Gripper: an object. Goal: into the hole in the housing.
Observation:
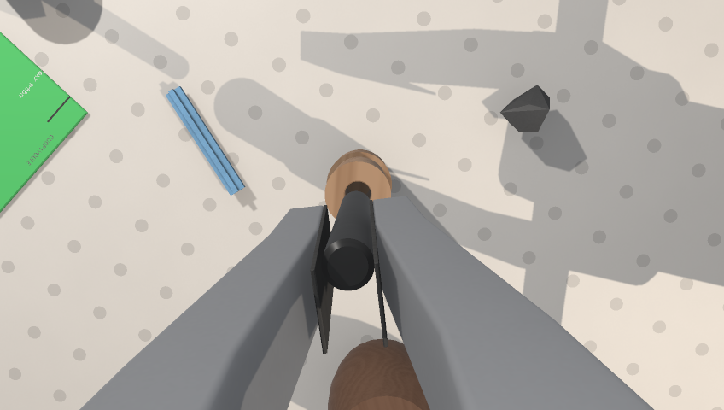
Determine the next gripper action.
It's lined up and straight, so slide it straight in.
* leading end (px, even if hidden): (356,205)
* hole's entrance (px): (357,194)
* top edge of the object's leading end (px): (356,194)
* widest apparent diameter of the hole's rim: 27 px
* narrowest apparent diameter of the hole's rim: 26 px
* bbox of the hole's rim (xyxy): [344, 181, 371, 208]
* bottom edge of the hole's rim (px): (357,208)
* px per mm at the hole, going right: 2.8
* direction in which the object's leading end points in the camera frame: [0.01, -0.13, 0.99]
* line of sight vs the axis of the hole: 7°
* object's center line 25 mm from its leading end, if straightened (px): (354,218)
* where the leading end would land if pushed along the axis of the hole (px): (357,194)
